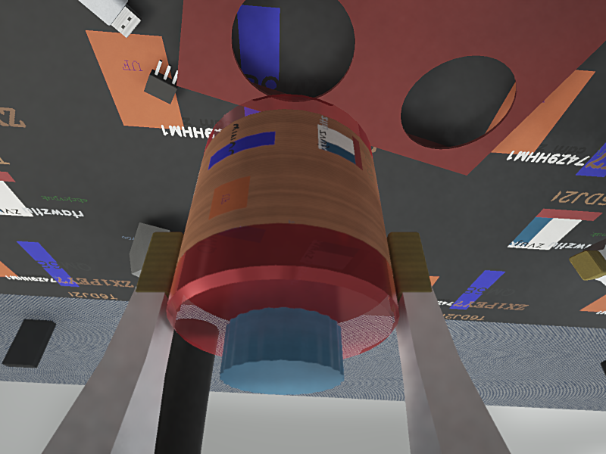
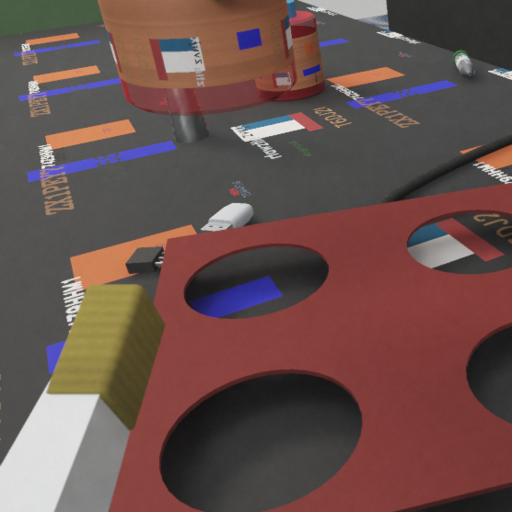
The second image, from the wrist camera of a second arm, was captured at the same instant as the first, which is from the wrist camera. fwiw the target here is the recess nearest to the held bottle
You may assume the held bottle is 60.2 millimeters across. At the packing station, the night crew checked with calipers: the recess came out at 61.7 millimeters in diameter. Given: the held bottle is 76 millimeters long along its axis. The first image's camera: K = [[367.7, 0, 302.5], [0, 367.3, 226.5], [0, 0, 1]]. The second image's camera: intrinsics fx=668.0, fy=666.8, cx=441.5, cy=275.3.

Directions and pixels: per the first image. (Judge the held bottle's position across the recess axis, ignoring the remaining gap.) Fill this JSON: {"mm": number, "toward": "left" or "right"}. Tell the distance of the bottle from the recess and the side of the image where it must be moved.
{"mm": 3, "toward": "left"}
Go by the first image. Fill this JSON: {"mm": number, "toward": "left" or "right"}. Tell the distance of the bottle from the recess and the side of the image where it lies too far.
{"mm": 3, "toward": "right"}
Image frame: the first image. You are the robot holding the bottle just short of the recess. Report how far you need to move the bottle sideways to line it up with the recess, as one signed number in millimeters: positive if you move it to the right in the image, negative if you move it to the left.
-3 mm
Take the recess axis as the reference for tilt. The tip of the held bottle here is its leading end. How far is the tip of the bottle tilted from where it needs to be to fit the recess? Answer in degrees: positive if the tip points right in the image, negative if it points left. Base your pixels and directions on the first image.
-2°
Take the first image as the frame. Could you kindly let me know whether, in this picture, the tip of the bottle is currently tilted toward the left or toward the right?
The tip is tilted toward the left.
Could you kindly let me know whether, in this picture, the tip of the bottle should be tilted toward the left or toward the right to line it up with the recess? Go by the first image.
The tip should be tilted toward the right.
